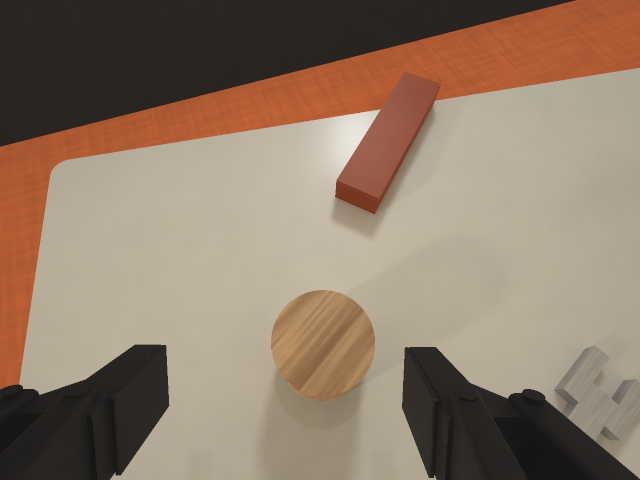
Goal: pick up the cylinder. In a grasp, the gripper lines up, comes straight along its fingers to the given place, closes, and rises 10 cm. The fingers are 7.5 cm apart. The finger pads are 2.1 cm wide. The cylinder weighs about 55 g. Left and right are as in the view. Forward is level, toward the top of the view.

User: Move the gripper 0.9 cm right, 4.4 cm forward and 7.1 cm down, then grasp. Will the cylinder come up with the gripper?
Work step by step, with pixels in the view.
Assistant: Open fingertips: [247, 306] and [382, 307]
Their height above the table: 3.0 cm
Way in: clear.
The fingers overlap it by 2.6 cm from their tips.
Width at the pads: 5.1 cm
Once gripped, the pads press on it head-on.
Weight: about 55 g
Center of mass: [322, 347]
The pads can hold that.
Answer: Yes

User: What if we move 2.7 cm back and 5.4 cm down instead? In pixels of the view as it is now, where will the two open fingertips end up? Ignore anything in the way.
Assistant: [203, 457] and [382, 459]

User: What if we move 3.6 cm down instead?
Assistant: [201, 385] and [383, 387]

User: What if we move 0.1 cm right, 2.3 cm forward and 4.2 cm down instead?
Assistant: [215, 331] and [380, 333]
